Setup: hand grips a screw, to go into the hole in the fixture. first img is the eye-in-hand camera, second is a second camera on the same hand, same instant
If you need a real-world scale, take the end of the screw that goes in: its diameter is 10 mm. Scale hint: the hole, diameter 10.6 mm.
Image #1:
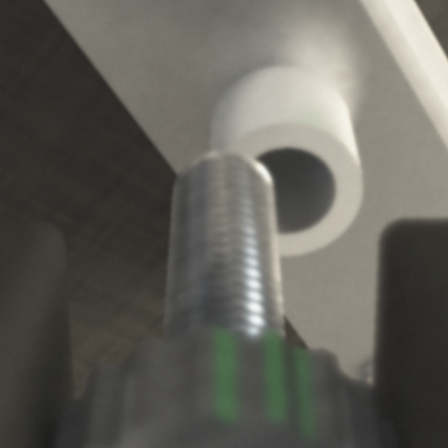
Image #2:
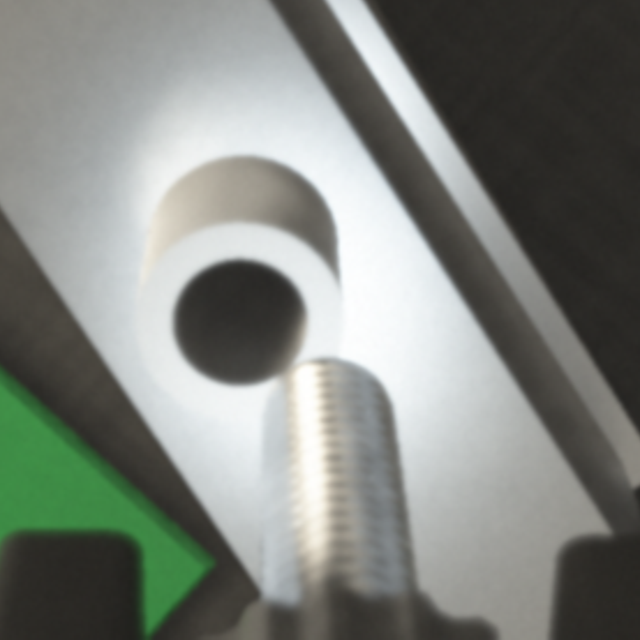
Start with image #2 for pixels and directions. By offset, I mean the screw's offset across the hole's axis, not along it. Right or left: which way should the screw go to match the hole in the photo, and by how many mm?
Left, 6.5 mm
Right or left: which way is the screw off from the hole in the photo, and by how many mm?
Right, 6.5 mm
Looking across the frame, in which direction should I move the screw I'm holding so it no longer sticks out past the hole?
To the left.
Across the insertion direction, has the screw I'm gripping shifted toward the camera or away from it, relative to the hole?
It has shifted away from the camera.
